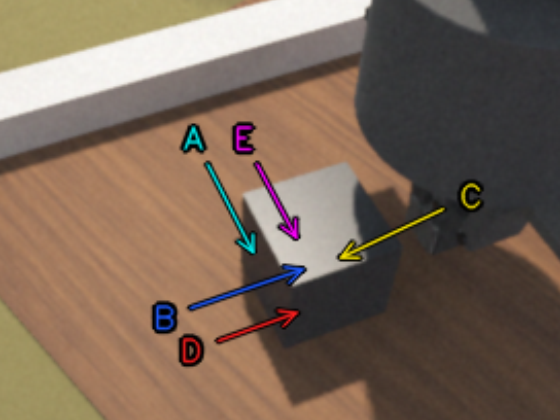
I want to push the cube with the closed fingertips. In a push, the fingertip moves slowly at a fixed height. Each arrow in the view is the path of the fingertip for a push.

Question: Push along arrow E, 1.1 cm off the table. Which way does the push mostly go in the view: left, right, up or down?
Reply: down

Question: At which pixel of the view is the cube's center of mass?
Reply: (315, 254)

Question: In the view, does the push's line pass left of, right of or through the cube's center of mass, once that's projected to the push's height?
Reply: Through it

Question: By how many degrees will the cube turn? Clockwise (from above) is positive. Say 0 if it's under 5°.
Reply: 0
